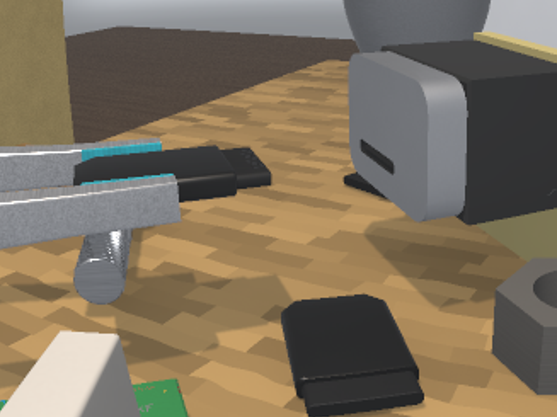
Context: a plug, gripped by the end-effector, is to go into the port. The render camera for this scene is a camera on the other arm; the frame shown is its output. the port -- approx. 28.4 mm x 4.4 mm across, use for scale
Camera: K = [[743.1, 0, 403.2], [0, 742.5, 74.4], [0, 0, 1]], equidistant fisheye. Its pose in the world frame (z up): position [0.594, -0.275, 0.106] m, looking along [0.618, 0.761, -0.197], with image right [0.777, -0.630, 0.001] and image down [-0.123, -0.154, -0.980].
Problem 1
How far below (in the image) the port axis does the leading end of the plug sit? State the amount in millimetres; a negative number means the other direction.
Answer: -1.6
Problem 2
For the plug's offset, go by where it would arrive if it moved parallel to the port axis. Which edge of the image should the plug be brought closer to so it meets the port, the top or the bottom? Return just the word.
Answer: bottom
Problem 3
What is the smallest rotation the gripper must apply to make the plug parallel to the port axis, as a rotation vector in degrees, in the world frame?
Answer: [0, 0, 0]
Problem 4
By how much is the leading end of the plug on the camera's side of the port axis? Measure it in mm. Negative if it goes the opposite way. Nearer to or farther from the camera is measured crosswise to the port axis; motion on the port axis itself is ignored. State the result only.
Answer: 14.9
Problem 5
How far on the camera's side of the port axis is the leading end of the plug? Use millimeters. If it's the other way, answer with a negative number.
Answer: 14.9
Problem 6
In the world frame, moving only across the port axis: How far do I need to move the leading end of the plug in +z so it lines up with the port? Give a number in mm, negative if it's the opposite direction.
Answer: -6.3
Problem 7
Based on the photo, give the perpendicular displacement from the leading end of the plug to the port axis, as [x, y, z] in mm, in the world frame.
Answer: [3.6, 13.2, -6.3]
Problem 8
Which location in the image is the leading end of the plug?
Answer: (259, 165)
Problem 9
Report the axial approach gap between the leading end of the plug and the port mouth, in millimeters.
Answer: 40.2 mm
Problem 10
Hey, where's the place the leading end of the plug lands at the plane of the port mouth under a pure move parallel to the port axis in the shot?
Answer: (393, 148)
